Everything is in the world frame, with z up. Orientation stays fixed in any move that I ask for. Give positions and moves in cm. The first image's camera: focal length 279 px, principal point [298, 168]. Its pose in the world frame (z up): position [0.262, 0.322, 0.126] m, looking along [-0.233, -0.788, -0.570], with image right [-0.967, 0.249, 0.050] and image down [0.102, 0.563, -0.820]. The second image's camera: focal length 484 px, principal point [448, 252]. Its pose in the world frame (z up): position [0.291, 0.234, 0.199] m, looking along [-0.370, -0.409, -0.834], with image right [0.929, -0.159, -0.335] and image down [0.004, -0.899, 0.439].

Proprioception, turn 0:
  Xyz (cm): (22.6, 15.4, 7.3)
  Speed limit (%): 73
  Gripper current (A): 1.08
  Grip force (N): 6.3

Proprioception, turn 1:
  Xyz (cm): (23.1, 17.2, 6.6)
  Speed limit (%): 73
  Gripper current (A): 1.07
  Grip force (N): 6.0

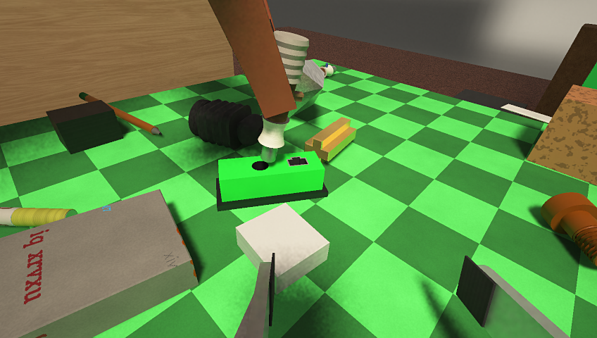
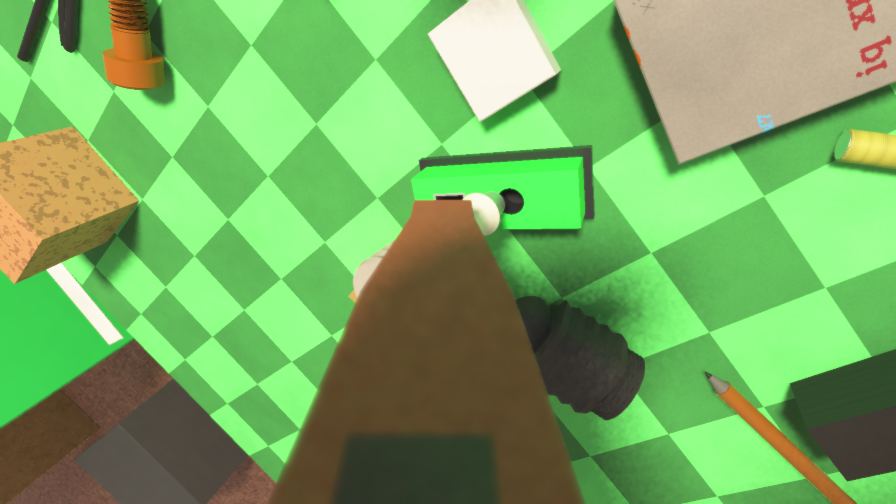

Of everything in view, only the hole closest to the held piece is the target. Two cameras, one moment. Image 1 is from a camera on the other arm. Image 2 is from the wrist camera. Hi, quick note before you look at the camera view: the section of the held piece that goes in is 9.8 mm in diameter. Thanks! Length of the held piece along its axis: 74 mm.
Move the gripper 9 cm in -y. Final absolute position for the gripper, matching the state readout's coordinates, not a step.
(23.1, 8.2, 6.6)

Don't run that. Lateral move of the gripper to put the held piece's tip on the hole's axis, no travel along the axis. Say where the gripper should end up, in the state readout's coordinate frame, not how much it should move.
(23.6, 17.0, 6.6)

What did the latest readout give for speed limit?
73%

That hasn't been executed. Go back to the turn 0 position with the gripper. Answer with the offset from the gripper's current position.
(-0.5, -1.8, 0.7)
